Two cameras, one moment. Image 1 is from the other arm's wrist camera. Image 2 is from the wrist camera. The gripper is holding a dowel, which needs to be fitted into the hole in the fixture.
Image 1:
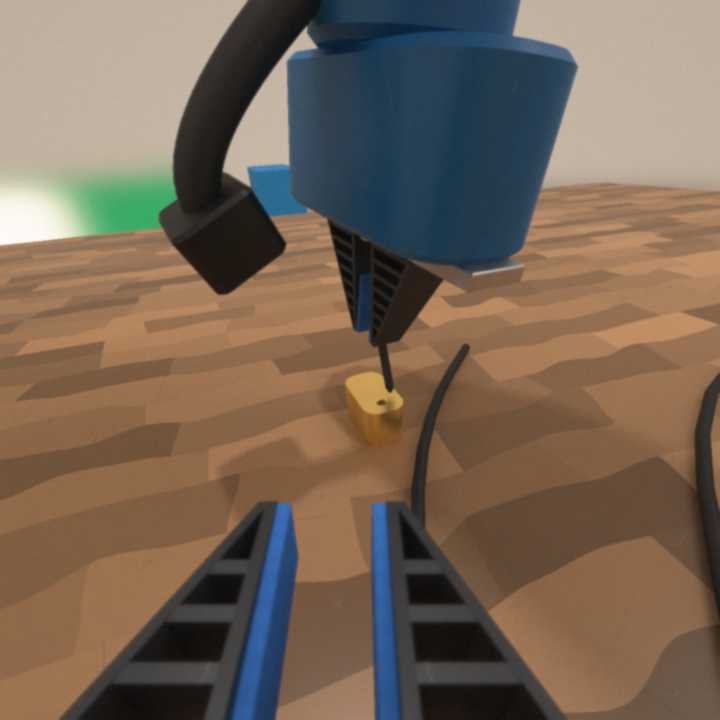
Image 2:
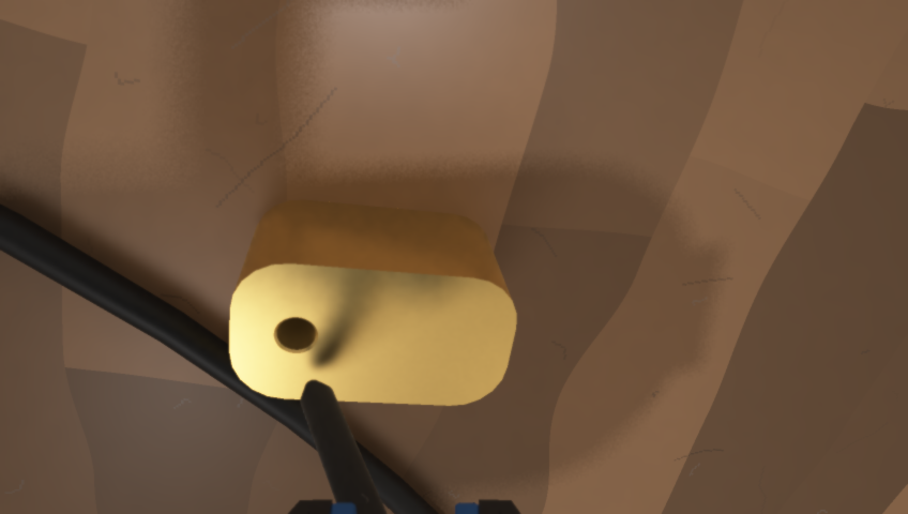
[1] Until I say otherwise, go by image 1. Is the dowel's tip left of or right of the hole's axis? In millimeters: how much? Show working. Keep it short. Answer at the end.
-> Tip at [390, 392], hole at [381, 402]
Gap along the axis ≈ 2.5 mm
Pushed straight in, it lands at [390, 396]
Its miss has a component of 9.2 px right
Scale that way ≈ 2.04 px/mm
Offset = 9.2 / 2.04 = 4.5 mm
=> Right, 4.5 mm
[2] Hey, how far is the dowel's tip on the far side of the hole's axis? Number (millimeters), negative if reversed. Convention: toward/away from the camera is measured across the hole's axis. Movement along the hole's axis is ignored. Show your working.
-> Image 1: tip at [390, 392], hole at [381, 402]
Image 2: tip at [312, 385], hole at [296, 335]
Let g be the gap along the axis, d the offset away from image 1's camera, and s the offset to the right in image 1
s ≈ 4.5 mm
In image 1 it looks 4.8 mm out along the axis: 0.81 g + 0.58 d - 0.01 s = 4.8
In image 2 it looks 3.1 mm across the axis (right is positive): 0.94 d - 0.33 s = 3.1
Solving: g = 2.5 mm, d = 4.9 mm
=> 4.9
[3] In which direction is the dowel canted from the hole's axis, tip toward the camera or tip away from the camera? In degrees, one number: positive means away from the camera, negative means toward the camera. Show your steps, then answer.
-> If it were straight, the dowel would be seen about 56° from end-on
It's seen about 71° from end-on
Its rear end leans 71 - 56 = 15° away from the camera, so its tip points toward the camera
=> -15
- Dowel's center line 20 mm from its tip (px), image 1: [383, 353]
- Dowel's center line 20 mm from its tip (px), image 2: [356, 495]
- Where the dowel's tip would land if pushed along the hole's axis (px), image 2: [313, 374]
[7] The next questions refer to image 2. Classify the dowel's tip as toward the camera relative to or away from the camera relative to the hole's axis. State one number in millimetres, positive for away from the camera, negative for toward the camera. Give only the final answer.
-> 6.0
